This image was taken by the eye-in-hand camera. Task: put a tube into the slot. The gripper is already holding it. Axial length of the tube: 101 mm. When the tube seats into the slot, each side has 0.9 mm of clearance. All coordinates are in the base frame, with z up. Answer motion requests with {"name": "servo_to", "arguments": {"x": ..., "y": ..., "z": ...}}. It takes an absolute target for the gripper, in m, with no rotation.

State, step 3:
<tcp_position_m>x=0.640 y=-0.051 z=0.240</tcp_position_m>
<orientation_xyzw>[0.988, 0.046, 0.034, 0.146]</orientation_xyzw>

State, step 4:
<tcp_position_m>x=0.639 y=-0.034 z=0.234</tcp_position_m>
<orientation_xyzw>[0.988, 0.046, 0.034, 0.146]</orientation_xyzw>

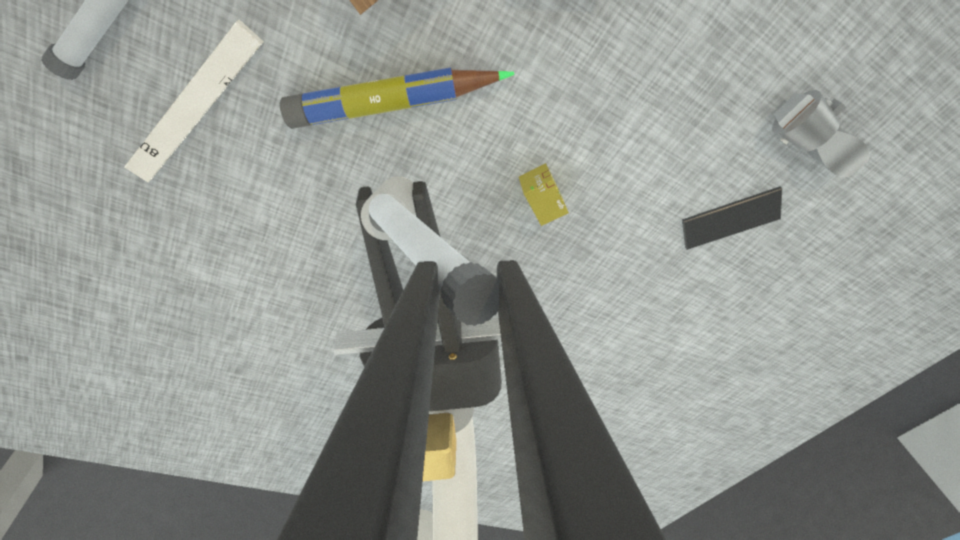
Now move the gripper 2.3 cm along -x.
{"name": "servo_to", "arguments": {"x": 0.616, "y": -0.034, "z": 0.234}}

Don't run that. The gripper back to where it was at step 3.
{"name": "servo_to", "arguments": {"x": 0.640, "y": -0.051, "z": 0.240}}
